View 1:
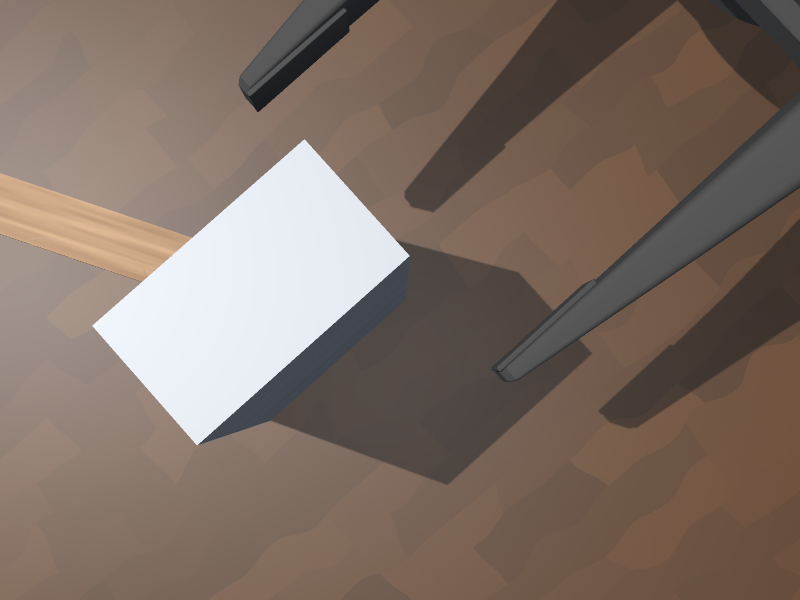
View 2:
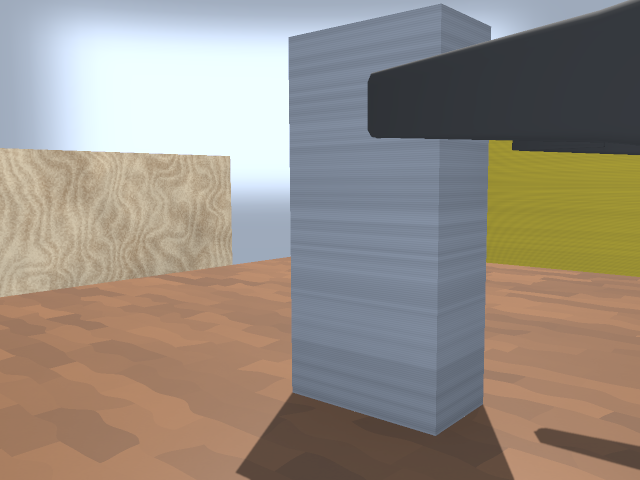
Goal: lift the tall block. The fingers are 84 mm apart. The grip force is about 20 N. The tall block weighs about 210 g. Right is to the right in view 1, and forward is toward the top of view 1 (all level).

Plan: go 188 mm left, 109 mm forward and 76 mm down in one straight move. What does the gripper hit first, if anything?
The tall block
